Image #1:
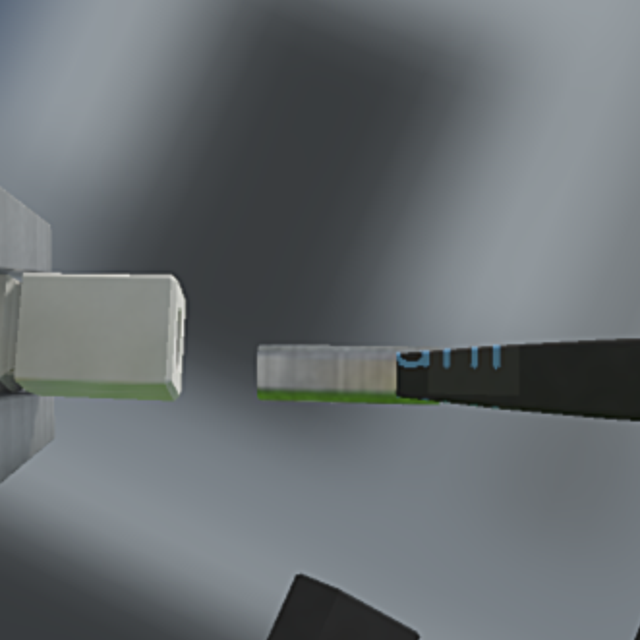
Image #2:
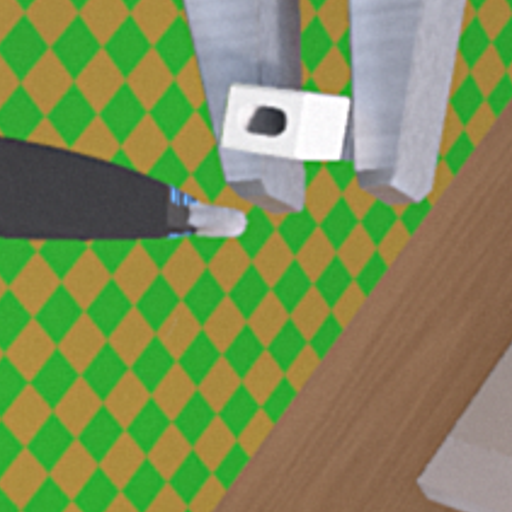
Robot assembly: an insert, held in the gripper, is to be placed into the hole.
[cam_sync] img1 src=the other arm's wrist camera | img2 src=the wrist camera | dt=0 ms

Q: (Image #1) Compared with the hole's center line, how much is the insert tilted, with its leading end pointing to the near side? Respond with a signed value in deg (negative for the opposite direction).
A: -4
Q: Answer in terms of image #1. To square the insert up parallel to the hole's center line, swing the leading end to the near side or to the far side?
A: Near side
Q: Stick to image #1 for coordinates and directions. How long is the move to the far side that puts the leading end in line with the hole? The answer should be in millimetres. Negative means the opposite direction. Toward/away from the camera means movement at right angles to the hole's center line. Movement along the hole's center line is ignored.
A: -9.4
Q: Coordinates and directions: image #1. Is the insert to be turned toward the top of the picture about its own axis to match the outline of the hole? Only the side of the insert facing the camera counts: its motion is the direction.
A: Yes
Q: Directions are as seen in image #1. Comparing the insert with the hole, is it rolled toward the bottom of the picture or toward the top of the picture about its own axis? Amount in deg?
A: 12° down
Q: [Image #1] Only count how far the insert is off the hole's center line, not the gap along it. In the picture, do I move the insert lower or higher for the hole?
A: Move it higher in the picture.
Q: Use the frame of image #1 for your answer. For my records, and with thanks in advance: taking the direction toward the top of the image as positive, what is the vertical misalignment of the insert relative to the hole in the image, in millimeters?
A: -2.3 mm
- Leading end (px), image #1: (258, 372)
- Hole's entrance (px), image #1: (178, 339)
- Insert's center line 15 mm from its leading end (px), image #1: (467, 376)
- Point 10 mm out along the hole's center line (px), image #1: (324, 343)
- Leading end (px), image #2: (223, 223)
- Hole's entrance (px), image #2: (262, 120)
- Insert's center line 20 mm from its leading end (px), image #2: (131, 209)
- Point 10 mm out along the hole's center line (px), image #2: (221, 117)
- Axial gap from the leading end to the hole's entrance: 5.1 mm
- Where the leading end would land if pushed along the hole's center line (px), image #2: (244, 222)
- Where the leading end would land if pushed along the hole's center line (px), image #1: (191, 370)
